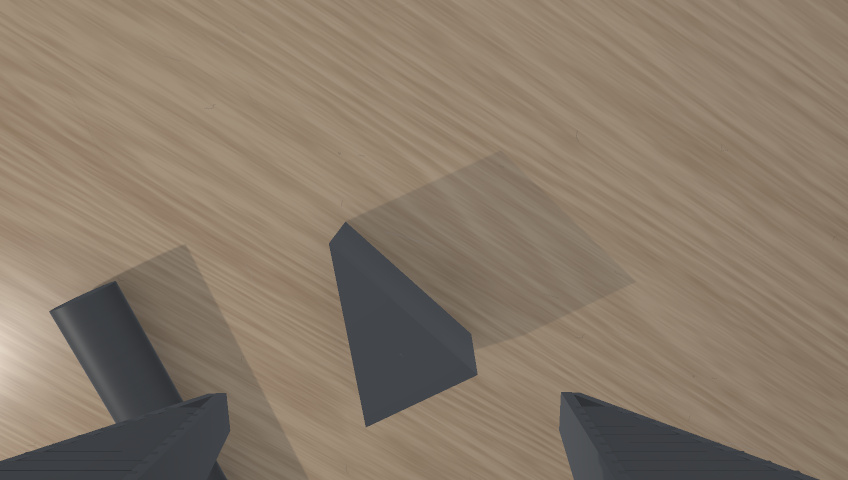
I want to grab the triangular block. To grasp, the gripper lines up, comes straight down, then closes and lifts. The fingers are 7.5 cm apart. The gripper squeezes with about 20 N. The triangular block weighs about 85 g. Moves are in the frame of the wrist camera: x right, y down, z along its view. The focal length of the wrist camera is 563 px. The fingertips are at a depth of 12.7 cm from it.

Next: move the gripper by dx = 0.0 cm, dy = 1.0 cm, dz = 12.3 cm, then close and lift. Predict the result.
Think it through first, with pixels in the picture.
Open fingertips: [325, 350] and [493, 349]
Their height above the table: 3.1 cm
Way in: clear.
The fingers overlap it by 1.2 cm from their tips.
Width at the pads: 5.3 cm
Once gripped, the pads press on it head-on.
Weight: about 85 g
Center of mass: [395, 330], 1.0 cm horizontally from the middle of where it's gripped
The pads can hold that.
Answer: It's held firmly, and lifts cleanly.

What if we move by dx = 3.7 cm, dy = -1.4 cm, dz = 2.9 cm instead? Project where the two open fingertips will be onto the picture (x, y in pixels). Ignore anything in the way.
[395, 329] and [667, 328]

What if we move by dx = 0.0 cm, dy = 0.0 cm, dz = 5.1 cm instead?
[283, 363] and [521, 362]
